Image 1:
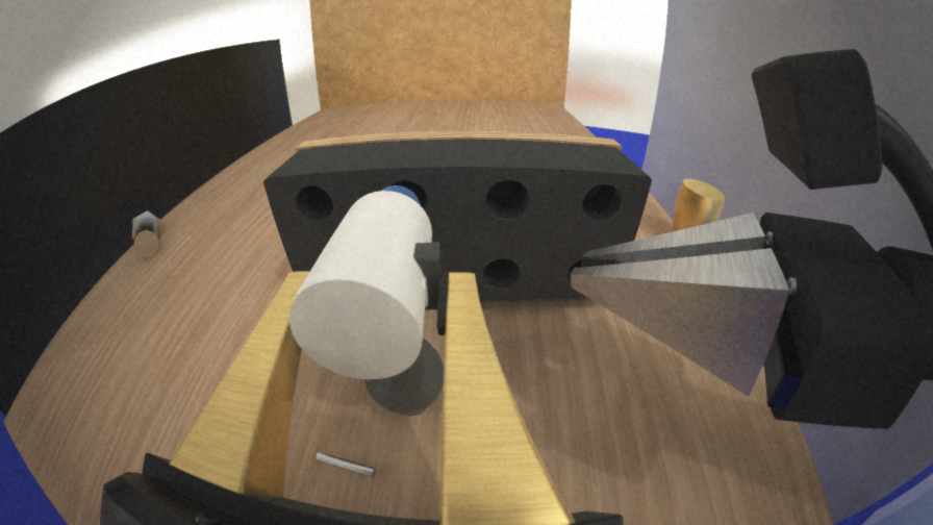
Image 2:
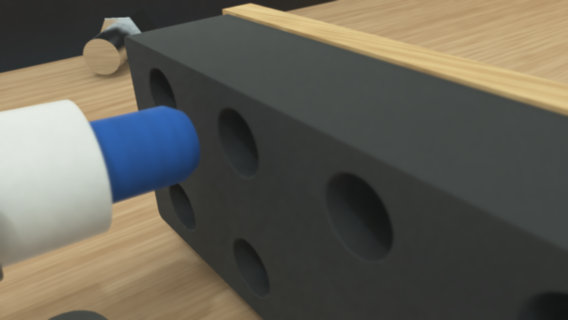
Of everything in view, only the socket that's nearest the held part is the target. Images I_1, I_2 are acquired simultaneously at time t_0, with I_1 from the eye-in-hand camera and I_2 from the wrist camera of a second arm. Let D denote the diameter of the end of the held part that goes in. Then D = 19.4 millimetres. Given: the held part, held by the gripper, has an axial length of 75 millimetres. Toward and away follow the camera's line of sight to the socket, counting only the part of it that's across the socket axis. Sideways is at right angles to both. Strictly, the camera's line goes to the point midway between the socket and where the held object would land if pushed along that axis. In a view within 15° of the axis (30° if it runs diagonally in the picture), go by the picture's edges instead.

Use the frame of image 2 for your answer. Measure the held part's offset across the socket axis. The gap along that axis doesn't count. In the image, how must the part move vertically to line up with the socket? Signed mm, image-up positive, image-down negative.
-5.3 mm
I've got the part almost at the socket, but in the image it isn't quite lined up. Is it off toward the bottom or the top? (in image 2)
top
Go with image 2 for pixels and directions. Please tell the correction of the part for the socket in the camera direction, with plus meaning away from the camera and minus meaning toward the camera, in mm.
+2.4 mm
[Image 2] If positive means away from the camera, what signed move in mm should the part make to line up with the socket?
+2.4 mm
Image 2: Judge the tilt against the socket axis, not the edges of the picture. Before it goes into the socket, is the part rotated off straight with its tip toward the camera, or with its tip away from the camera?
It's rotated with its tip away from the camera.
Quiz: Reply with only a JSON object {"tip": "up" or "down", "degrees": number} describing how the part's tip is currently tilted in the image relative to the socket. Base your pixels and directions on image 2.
{"tip": "down", "degrees": 4}
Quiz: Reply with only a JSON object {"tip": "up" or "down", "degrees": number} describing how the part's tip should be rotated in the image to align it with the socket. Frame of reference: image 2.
{"tip": "up", "degrees": 4}
